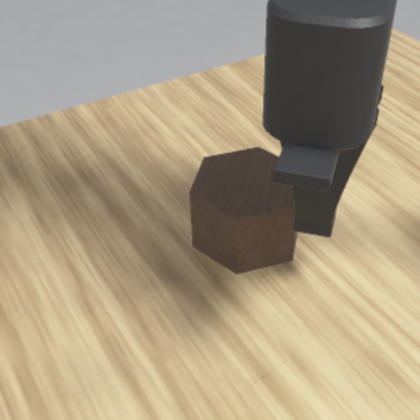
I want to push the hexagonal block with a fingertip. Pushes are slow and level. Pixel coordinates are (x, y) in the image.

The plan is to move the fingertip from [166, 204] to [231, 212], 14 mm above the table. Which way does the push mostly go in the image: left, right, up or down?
right

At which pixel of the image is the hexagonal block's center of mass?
[248, 208]

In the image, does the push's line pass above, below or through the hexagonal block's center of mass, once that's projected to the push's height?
Through it

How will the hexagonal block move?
It slides along with almost no turn.
